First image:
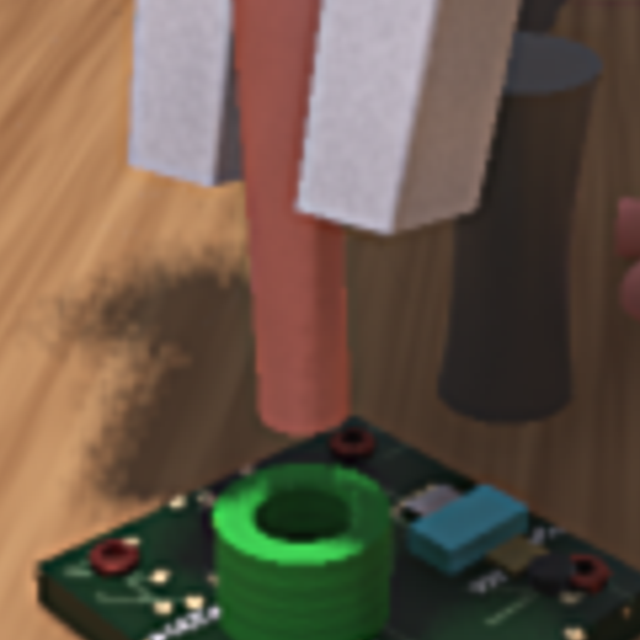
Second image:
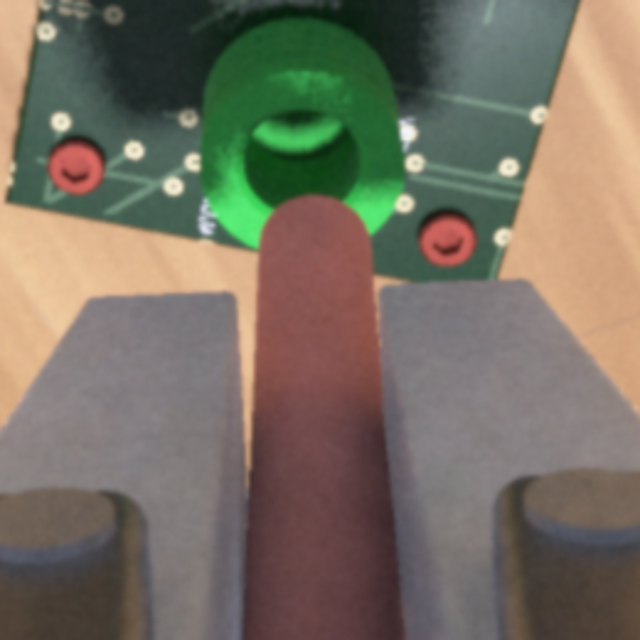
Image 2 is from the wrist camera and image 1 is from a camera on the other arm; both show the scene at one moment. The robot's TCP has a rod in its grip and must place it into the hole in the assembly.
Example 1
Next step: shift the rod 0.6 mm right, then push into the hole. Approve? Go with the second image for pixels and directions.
Not yet. That move goes the wrong way. Shift the rod 0.6 mm left. Then slide it straight in.
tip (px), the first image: [305, 409]
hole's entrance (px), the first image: [303, 511]
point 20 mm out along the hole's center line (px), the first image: [301, 313]
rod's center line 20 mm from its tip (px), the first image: [293, 199]
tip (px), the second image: [314, 244]
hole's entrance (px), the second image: [302, 166]
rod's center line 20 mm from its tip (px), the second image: [318, 433]
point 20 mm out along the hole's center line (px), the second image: [310, 310]
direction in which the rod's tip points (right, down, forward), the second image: [0.05, -0.35, 0.94]
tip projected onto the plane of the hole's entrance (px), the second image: [309, 171]
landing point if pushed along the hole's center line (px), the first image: [305, 515]
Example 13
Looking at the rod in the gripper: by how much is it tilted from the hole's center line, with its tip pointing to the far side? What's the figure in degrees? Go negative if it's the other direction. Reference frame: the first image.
1
